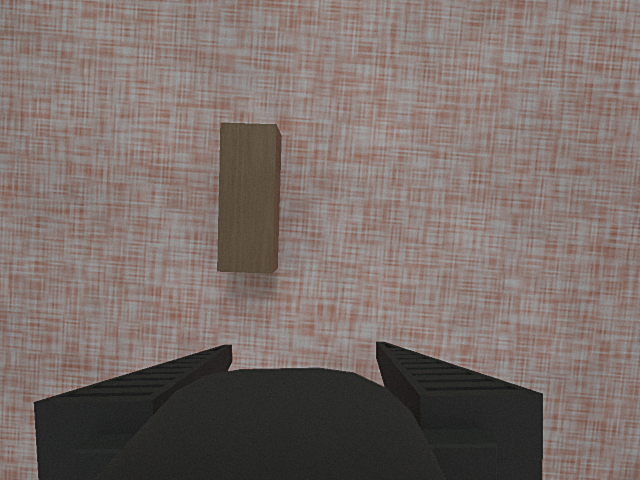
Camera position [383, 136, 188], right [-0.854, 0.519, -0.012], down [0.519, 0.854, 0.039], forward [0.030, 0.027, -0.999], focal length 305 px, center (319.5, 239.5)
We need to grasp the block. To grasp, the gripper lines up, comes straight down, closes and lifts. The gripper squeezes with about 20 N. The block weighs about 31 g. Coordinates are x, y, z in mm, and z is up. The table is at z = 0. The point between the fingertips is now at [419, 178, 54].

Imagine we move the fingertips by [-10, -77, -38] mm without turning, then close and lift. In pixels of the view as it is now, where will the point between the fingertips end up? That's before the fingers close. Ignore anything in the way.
[251, 199]

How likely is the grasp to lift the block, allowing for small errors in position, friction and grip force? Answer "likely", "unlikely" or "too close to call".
likely

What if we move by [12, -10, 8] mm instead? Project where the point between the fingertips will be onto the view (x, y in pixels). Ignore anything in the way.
[264, 354]

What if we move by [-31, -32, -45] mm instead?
[325, 247]
